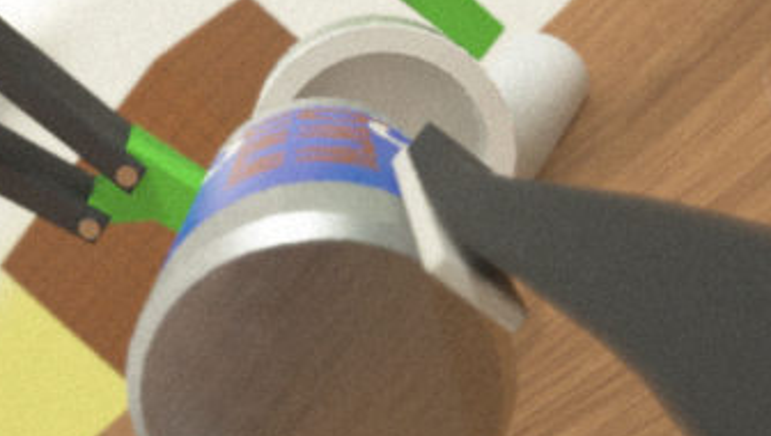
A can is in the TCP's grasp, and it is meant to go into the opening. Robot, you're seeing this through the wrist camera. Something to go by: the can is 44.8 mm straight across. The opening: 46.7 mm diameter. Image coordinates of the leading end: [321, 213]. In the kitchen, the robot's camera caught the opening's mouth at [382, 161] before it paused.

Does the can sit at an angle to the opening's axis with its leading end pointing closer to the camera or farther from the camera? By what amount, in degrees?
0°
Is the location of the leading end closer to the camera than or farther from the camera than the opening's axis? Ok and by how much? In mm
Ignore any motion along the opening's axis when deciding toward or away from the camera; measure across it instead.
Farther, 2.1 mm
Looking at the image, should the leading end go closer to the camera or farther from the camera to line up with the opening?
Closer
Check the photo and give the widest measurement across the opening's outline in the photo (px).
218 px
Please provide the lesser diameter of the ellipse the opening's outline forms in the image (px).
210 px
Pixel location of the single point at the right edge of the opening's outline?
[490, 146]
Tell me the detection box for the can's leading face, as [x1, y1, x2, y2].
[213, 106, 430, 312]
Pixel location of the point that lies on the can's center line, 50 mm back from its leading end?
[321, 329]
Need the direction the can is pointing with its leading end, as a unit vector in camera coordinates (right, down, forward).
[0.05, -0.23, 0.97]
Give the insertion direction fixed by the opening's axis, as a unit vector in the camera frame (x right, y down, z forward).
[0.05, -0.23, 0.97]
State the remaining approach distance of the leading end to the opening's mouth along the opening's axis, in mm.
23.3 mm
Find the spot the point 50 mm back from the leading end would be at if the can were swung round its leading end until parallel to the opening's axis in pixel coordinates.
[321, 329]
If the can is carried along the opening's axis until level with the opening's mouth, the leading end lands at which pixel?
[321, 179]
